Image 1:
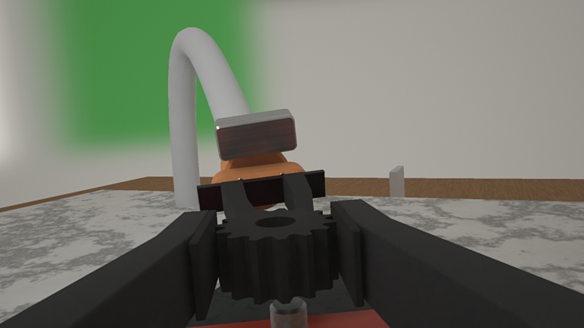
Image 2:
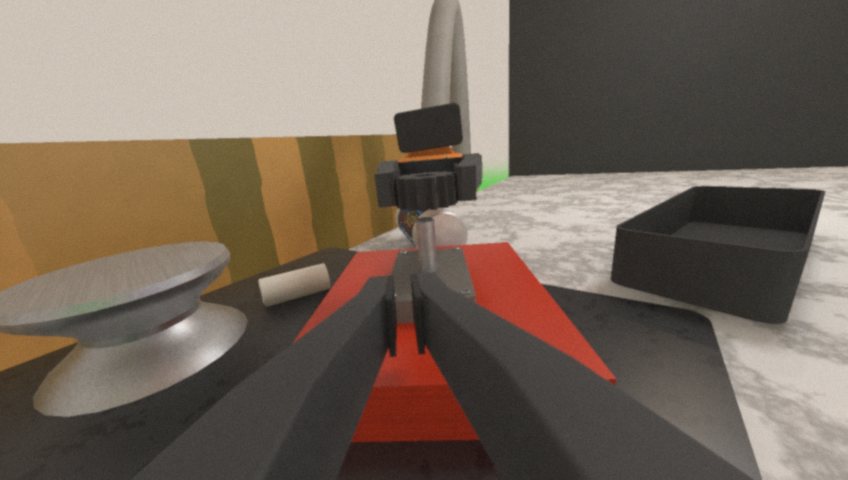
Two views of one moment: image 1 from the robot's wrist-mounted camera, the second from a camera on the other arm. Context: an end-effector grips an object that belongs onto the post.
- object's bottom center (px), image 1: (279, 277)
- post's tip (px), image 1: (287, 302)
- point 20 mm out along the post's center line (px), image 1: (284, 245)
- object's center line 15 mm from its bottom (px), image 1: (276, 233)
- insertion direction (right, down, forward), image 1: [0.06, 0.99, 0.11]
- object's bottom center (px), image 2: (427, 204)
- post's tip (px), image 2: (424, 218)
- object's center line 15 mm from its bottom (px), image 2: (425, 181)
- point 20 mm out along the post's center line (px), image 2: (422, 188)
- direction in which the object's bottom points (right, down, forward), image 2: [0.09, 0.95, 0.30]
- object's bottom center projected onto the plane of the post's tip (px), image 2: (428, 218)
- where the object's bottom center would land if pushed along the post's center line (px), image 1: (281, 303)
